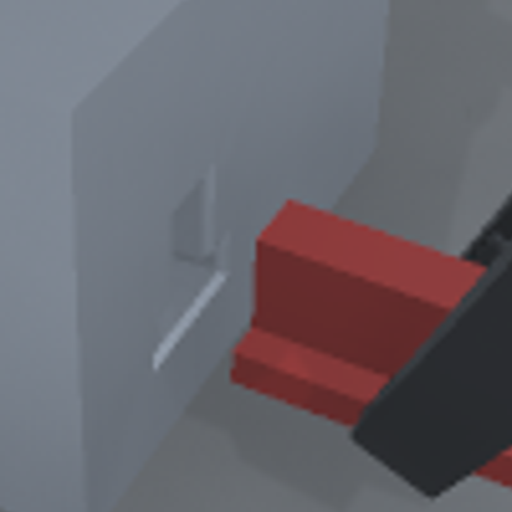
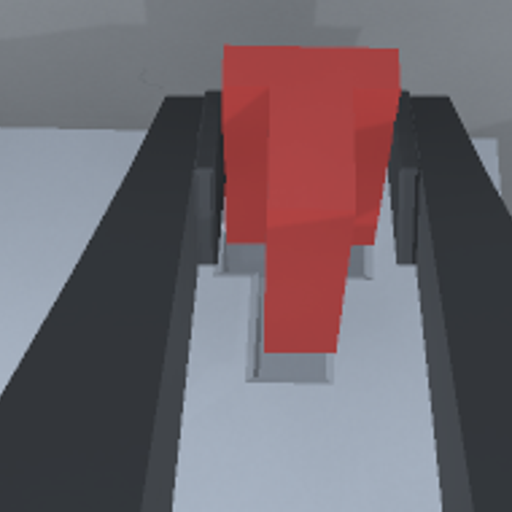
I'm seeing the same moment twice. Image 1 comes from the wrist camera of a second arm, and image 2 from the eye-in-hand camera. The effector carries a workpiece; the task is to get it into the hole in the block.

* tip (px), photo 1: x=269, y=279
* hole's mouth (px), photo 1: x=192, y=257
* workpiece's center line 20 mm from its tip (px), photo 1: x=420, y=334
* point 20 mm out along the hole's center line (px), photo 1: x=341, y=305
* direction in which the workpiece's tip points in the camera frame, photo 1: [-0.91, -0.33, 0.24]
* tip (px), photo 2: x=300, y=277
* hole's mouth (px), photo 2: x=292, y=300
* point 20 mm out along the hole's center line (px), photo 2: x=290, y=235
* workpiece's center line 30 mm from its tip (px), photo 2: x=308, y=160
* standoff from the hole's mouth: 10.8 mm
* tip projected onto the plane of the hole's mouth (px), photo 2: x=300, y=310
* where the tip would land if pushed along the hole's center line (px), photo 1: x=189, y=253
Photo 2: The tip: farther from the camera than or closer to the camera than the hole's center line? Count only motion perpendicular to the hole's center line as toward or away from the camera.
closer
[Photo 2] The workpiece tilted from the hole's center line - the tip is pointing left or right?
left
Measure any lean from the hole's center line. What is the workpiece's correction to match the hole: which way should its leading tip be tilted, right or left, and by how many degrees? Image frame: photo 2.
Right, 2.1 degrees
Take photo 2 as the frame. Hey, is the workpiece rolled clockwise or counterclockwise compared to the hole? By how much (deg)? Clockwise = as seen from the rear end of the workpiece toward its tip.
counterclockwise, 1.5 degrees
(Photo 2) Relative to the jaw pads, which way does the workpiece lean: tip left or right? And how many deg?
left, 2.0 degrees
